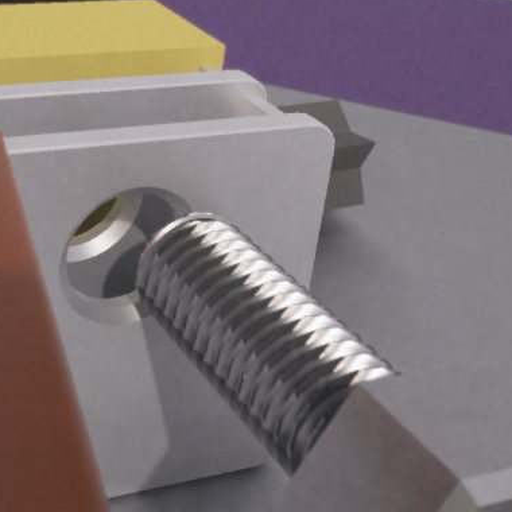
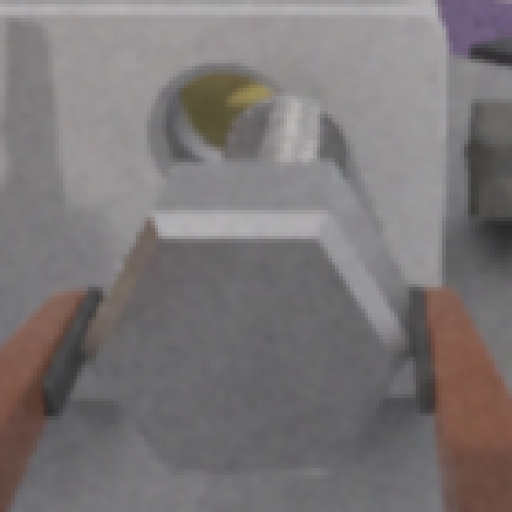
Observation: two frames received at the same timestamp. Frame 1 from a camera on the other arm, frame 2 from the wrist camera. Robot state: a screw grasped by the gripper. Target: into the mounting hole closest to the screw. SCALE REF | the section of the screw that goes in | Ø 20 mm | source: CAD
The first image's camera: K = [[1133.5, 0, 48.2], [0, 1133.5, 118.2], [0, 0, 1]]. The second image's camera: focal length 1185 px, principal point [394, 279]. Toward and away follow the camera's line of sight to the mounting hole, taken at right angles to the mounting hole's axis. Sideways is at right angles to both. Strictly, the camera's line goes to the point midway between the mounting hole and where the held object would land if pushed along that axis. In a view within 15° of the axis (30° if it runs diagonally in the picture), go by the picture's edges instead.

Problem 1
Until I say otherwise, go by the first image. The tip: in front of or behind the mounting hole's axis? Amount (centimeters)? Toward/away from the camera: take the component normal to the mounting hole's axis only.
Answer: Behind, 0.87 cm
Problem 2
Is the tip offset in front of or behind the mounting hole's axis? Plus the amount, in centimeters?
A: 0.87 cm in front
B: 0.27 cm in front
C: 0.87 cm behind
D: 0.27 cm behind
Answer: C
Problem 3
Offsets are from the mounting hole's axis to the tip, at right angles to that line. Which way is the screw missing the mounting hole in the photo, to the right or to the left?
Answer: It's missing it to the right.
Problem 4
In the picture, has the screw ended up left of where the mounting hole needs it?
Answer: No
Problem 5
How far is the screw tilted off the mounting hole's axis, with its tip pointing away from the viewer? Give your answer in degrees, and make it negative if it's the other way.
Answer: 1
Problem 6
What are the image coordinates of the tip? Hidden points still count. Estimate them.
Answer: [187, 263]
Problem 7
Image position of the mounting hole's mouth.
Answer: [131, 257]
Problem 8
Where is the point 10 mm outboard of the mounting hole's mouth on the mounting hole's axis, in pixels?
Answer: [159, 288]
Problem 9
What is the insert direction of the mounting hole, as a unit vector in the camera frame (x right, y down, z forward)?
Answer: [-0.36, -0.37, 0.85]
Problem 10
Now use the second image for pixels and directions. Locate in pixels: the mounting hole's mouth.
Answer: [224, 137]
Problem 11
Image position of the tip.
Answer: [288, 152]
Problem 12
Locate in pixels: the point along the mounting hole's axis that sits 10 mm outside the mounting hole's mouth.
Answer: [217, 156]
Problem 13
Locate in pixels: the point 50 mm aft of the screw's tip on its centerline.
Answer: [263, 270]
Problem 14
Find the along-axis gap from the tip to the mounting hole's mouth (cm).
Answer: 0.02 cm
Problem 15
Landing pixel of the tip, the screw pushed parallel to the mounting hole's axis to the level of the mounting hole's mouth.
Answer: [288, 152]
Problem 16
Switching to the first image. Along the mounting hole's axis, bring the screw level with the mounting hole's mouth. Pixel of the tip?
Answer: [186, 263]
